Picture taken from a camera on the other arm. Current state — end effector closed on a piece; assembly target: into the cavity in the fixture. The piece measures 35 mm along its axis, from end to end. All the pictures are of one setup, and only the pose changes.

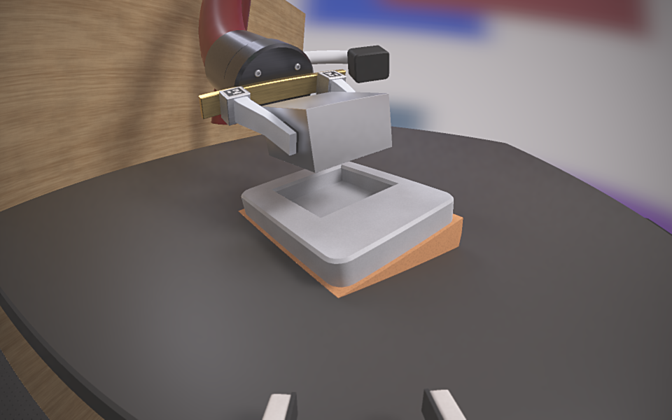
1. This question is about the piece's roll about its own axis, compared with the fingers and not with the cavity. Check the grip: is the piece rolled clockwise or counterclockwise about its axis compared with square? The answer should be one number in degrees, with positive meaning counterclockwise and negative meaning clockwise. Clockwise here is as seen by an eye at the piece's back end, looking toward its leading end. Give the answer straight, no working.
0

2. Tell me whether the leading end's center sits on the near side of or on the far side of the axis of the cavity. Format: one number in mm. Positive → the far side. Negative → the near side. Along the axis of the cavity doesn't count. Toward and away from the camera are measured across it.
0.0

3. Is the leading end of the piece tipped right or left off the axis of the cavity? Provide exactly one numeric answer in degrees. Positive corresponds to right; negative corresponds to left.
0

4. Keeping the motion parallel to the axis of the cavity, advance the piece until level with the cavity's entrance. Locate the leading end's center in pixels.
[332, 186]

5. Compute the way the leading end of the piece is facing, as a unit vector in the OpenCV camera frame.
[0.11, 0.88, 0.46]

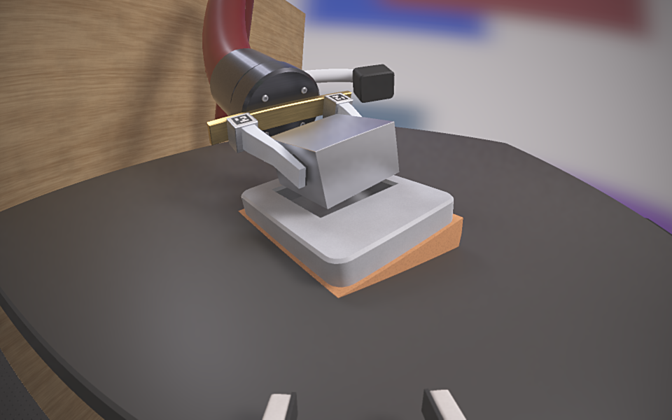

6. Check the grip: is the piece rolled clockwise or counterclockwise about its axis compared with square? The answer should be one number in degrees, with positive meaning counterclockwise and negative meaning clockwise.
0

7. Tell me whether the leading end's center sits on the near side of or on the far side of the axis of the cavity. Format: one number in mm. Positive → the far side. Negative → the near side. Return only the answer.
-1.0

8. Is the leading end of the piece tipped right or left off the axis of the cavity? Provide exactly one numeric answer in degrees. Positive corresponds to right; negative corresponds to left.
3

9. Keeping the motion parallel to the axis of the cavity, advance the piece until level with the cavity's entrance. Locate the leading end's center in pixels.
[338, 186]

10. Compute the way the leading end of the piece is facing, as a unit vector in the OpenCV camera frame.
[0.17, 0.85, 0.50]

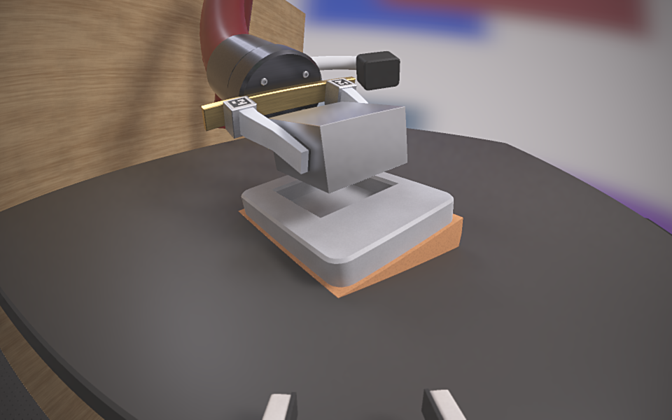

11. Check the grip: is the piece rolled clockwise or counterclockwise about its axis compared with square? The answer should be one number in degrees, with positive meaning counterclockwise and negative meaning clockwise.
0

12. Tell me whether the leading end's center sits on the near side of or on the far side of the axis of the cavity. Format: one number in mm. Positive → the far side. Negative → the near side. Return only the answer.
-14.3

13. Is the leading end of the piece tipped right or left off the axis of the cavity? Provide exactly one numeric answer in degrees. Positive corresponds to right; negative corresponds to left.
0

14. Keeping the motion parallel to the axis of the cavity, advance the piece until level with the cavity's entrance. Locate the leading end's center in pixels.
[343, 193]

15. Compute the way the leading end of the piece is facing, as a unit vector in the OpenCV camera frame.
[0.11, 0.88, 0.46]

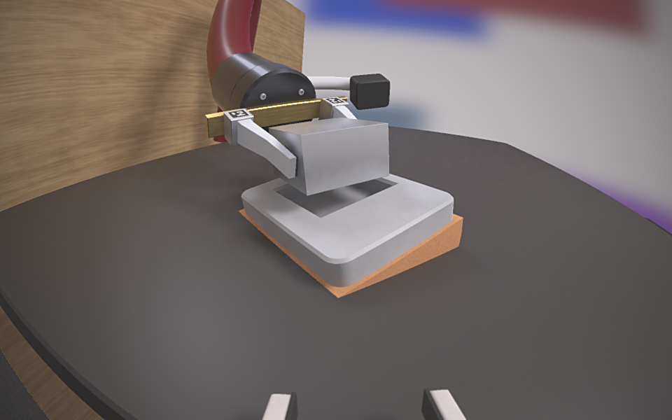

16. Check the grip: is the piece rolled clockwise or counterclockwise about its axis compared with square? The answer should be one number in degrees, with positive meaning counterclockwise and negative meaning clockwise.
-7

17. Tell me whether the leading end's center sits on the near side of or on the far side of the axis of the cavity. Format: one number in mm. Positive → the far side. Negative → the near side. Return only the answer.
3.1

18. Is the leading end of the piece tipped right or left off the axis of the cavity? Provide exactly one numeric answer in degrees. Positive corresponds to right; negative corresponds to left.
-3

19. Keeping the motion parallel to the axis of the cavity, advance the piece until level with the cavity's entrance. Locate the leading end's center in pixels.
[329, 184]

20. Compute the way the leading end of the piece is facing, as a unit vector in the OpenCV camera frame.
[0.07, 0.92, 0.39]

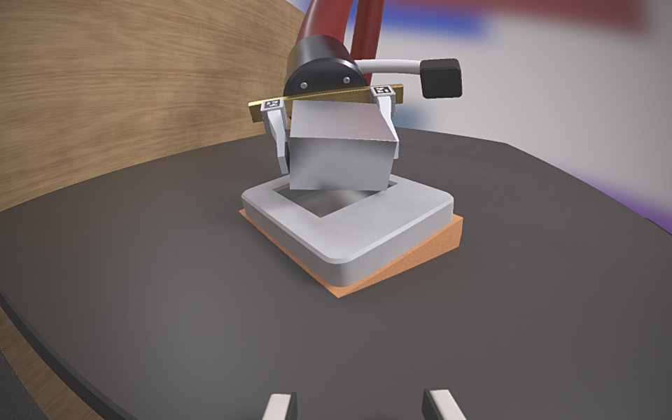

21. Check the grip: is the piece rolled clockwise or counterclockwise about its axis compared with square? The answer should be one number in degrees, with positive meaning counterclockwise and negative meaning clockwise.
-1

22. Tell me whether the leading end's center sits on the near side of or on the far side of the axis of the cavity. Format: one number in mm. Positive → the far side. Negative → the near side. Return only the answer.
2.5

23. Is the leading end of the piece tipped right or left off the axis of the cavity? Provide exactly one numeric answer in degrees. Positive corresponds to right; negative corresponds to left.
-10

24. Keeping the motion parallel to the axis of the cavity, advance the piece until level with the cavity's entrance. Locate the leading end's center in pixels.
[337, 184]

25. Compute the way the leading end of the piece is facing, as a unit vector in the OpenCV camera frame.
[-0.09, 0.76, 0.64]

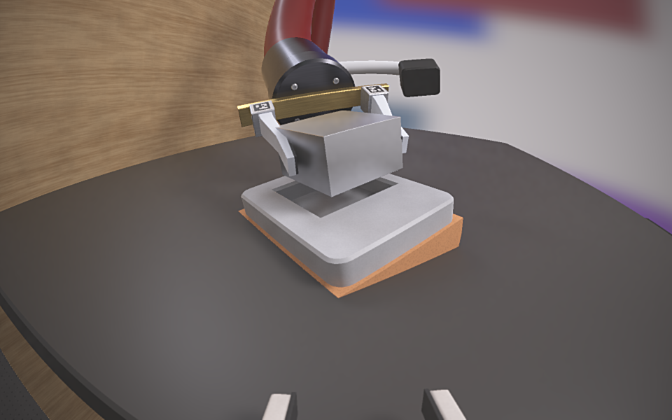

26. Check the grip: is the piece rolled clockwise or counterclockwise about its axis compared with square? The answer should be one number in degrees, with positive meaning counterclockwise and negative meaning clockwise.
20

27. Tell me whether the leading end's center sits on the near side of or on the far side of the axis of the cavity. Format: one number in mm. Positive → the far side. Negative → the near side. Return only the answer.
0.8

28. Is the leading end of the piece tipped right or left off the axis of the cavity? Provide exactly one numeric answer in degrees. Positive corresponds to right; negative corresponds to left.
0

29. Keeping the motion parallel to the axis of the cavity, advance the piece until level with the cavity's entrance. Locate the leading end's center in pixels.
[342, 184]

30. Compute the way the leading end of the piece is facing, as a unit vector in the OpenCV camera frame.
[0.11, 0.88, 0.46]

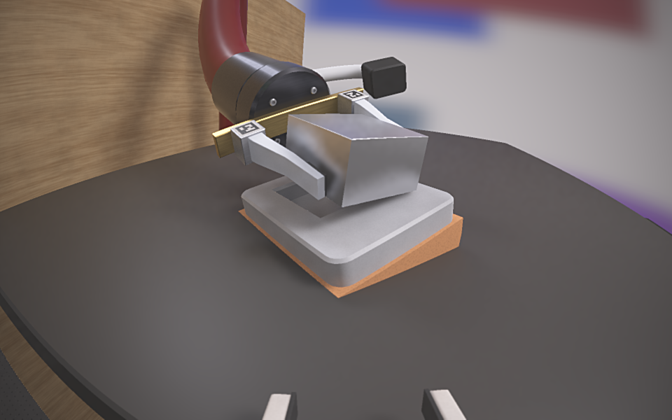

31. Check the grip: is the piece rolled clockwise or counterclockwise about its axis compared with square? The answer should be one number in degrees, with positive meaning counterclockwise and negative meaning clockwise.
-1

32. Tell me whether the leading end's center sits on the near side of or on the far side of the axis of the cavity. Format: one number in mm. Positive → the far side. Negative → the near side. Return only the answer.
-19.5

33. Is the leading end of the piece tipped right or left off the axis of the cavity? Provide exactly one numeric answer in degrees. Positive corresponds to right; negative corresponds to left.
-13

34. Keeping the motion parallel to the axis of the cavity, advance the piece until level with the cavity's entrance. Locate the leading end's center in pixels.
[351, 195]

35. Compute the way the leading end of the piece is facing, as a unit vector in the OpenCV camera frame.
[-0.12, 0.88, 0.45]

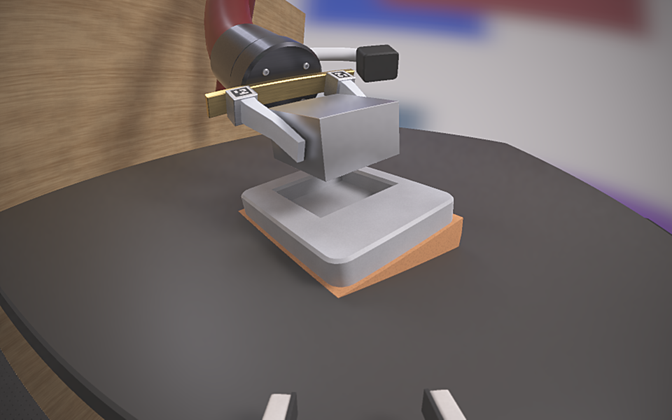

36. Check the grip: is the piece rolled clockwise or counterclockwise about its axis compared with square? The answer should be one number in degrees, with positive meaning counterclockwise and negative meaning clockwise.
2

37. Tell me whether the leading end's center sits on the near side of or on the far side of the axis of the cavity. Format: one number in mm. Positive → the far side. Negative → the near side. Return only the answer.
-2.4

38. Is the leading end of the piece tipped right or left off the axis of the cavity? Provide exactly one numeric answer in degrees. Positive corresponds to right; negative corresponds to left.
-2

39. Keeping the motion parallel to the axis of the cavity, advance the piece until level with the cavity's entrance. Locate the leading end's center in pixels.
[338, 186]

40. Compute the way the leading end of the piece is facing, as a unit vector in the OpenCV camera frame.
[0.07, 0.86, 0.50]
